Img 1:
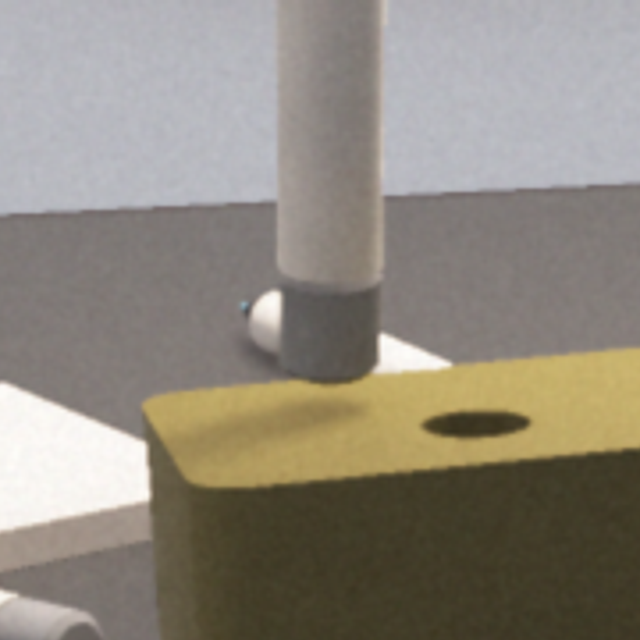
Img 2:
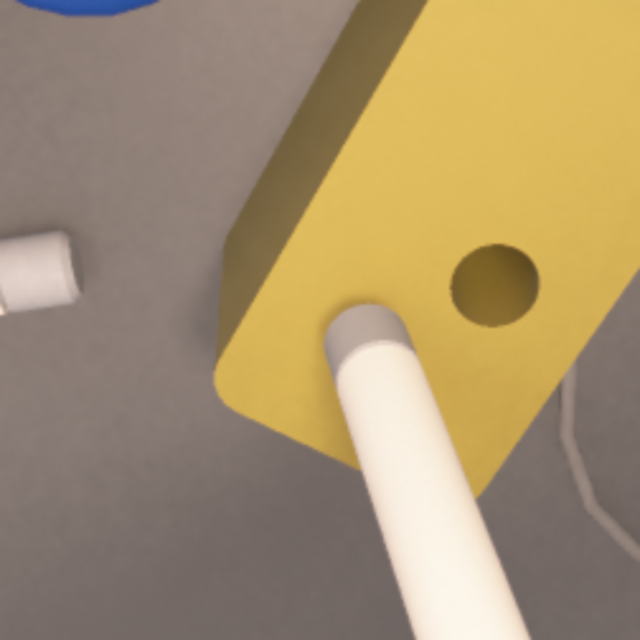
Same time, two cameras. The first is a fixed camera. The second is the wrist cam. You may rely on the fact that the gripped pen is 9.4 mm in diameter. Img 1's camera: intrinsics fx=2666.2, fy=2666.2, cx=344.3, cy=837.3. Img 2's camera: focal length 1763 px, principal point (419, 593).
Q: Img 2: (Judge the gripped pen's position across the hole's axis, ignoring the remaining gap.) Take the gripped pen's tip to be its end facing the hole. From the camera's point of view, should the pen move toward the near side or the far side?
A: Toward the near side.

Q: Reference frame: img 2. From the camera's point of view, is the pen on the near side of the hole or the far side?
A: The far side.

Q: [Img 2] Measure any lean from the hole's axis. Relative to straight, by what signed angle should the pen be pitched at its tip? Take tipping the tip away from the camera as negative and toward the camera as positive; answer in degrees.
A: -5°

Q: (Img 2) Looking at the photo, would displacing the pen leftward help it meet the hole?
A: No

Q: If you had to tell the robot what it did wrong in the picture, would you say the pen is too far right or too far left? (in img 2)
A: I'd say it's too far left.

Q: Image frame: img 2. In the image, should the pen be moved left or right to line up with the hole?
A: Right

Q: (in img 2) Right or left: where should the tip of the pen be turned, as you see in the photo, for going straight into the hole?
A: right

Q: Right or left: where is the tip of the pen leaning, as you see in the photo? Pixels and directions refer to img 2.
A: left

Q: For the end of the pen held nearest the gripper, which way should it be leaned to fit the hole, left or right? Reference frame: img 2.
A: left
